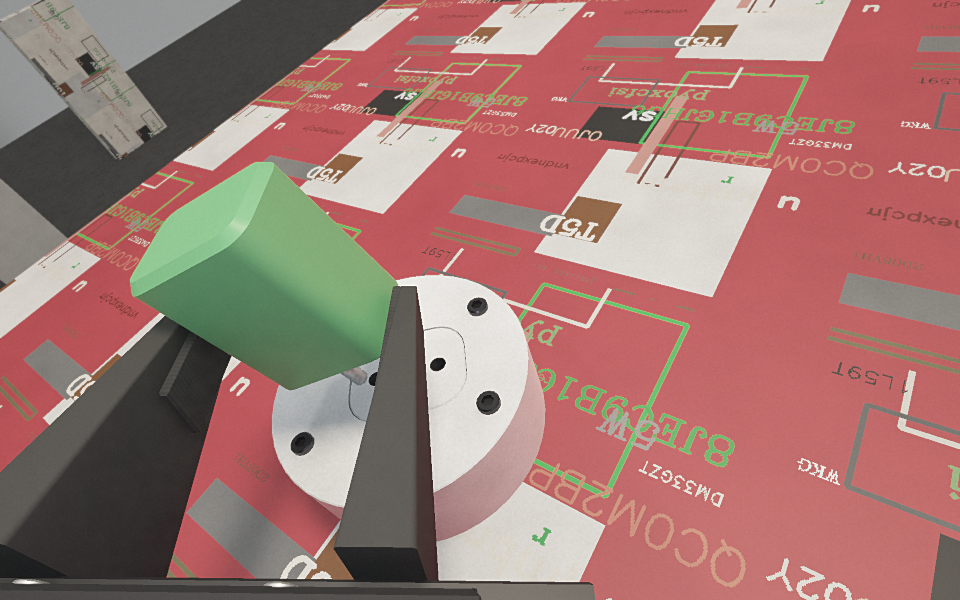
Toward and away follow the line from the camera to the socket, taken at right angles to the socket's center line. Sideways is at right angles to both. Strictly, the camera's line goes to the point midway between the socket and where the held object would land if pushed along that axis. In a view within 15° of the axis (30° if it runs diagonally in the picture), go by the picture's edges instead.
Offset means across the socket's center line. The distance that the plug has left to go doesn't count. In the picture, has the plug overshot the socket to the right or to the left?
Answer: It has overshot to the left.

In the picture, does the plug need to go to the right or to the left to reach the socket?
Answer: It needs to go to the right.

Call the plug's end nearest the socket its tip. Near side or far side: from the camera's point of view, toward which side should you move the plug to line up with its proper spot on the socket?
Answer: Far side

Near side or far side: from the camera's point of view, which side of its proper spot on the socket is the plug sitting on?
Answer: Near side

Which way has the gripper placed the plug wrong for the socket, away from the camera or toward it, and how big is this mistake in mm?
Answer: Toward the camera, 1 mm.

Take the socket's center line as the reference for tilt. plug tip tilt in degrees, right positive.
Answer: 14

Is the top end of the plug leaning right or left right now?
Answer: Left

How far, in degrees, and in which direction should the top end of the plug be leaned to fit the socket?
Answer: 14° to the right

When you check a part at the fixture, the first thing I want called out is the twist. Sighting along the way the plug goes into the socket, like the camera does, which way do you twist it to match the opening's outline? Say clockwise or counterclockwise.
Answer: counterclockwise

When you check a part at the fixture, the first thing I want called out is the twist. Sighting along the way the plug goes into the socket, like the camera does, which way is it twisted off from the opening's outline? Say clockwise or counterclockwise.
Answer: clockwise
